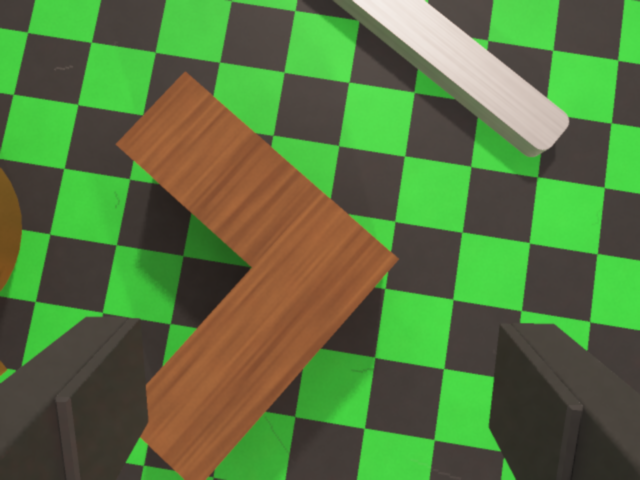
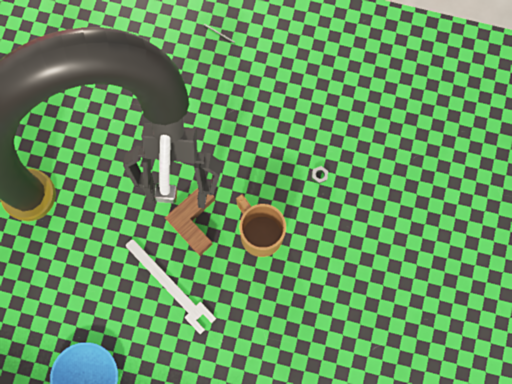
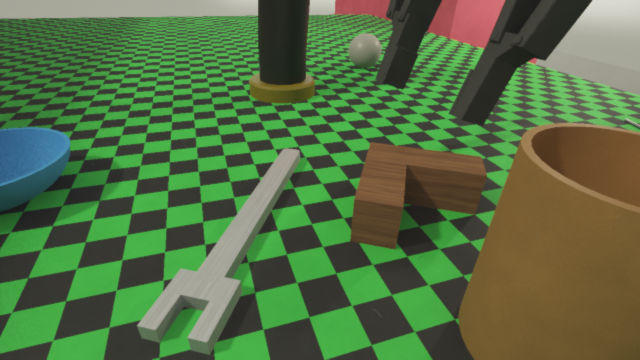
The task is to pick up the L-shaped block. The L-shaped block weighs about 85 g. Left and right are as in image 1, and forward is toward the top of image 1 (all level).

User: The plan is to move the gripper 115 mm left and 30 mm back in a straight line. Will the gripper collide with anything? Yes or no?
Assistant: Yes
